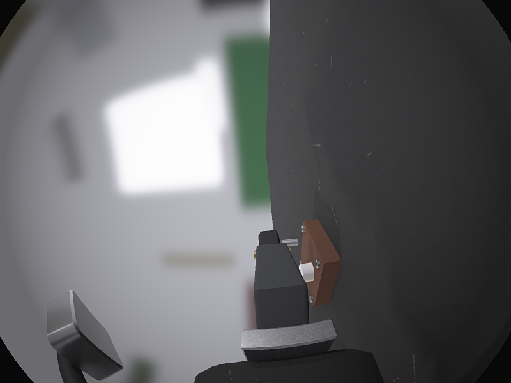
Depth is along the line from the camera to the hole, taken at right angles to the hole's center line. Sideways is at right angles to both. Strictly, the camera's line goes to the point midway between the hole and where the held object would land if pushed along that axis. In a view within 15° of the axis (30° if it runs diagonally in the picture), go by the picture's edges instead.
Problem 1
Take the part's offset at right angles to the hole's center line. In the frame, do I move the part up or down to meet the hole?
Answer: down
